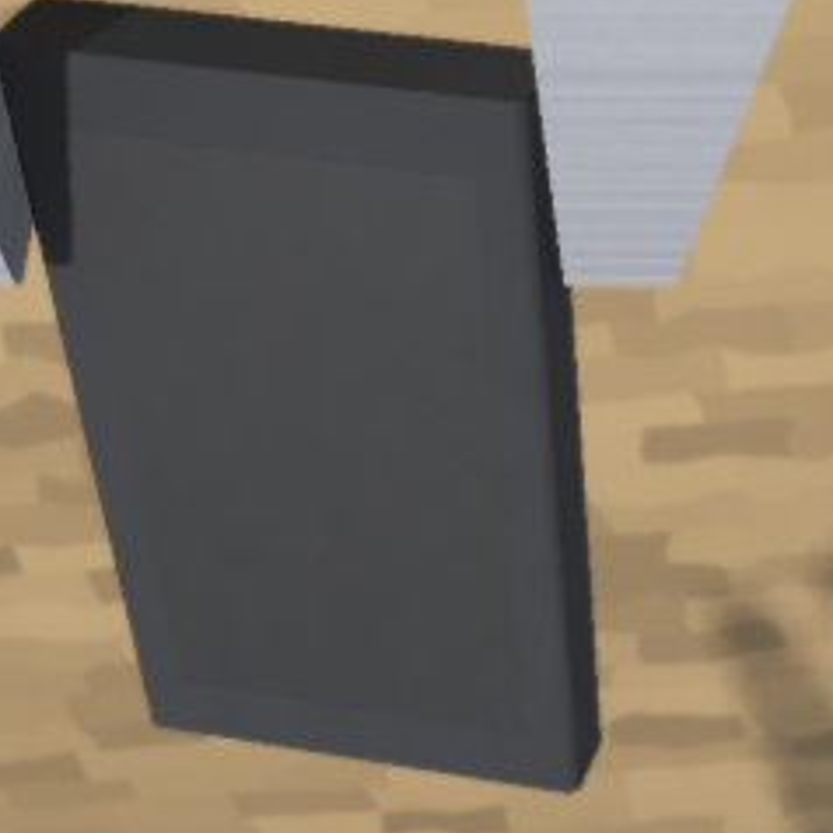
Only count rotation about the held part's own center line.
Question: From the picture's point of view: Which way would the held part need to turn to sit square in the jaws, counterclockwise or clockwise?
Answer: counterclockwise
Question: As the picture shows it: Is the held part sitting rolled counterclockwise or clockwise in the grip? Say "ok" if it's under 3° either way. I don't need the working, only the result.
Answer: clockwise
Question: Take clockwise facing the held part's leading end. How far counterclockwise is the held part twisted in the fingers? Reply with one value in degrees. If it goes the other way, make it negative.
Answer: 13.6
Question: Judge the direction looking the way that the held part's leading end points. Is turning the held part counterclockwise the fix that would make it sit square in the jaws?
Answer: yes
